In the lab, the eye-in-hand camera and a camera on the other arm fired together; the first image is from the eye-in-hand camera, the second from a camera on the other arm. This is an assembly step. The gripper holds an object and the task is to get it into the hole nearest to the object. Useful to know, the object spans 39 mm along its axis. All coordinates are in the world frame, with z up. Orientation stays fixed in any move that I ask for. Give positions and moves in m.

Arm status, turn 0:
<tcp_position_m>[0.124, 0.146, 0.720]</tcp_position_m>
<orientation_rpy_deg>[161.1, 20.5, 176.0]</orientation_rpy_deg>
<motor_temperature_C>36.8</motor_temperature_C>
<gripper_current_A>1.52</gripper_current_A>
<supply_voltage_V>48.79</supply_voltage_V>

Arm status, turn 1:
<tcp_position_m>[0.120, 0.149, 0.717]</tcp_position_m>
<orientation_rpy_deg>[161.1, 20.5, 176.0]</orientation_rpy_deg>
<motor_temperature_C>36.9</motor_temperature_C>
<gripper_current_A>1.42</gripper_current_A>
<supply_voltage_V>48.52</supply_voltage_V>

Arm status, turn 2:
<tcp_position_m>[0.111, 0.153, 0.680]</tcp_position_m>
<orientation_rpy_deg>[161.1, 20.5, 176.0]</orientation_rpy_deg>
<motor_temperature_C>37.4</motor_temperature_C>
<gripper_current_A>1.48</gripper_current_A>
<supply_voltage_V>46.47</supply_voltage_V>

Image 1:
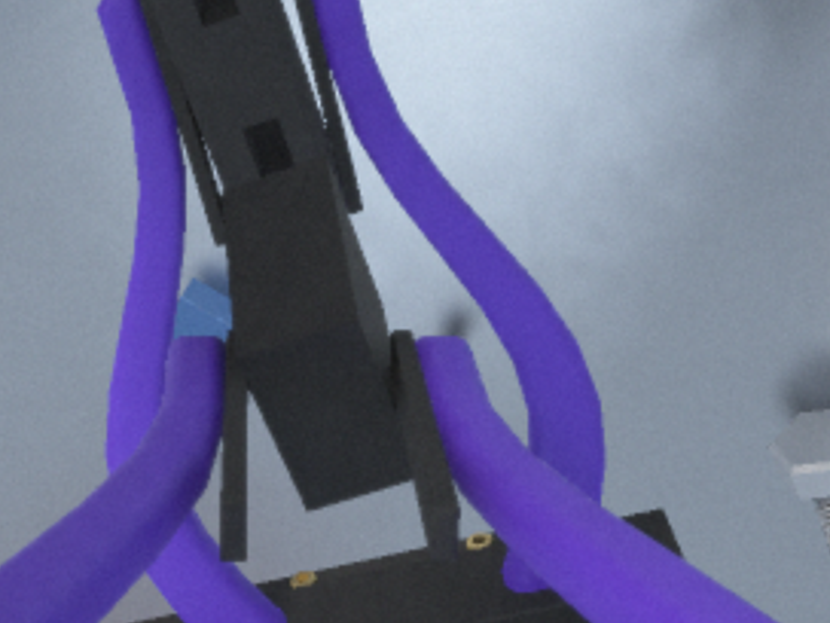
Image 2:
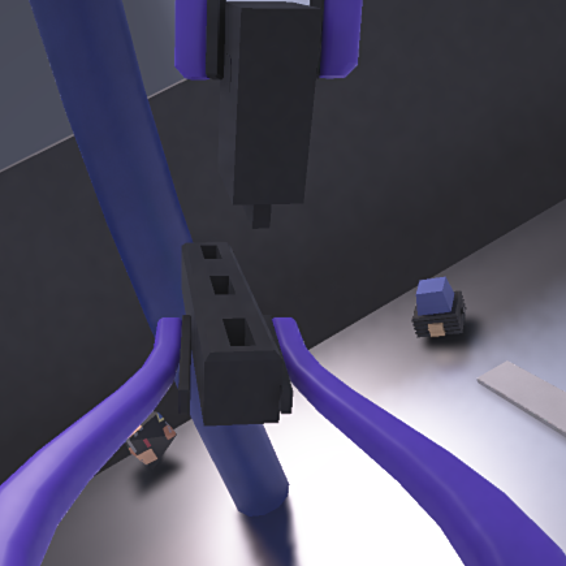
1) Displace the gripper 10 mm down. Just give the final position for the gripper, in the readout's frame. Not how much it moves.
[0.111, 0.153, 0.670]
